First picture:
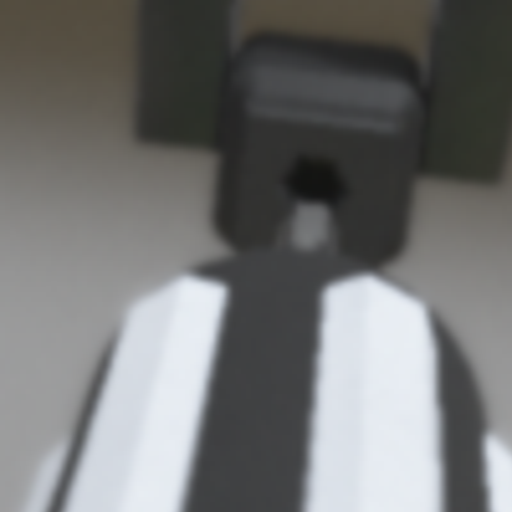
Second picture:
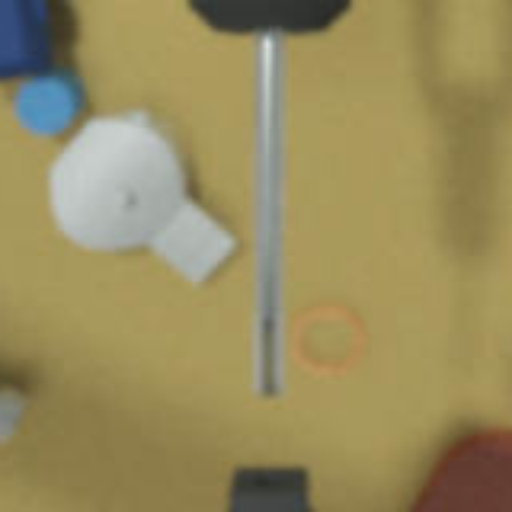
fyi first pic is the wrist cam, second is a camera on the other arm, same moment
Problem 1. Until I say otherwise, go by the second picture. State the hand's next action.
It's lined up and straight, so push it straight in.
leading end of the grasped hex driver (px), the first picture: [309, 229]
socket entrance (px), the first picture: [314, 189]
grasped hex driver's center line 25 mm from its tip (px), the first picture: [297, 330]
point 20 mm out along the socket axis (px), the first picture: [305, 259]
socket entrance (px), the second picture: [270, 479]
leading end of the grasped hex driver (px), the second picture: [269, 394]
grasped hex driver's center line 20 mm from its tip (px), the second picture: [268, 234]
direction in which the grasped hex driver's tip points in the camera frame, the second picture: [-0.01, 0.93, 0.37]
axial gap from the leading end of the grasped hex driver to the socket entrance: 11.4 mm
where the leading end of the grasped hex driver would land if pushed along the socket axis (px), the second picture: [269, 479]
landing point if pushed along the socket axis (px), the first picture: [314, 190]
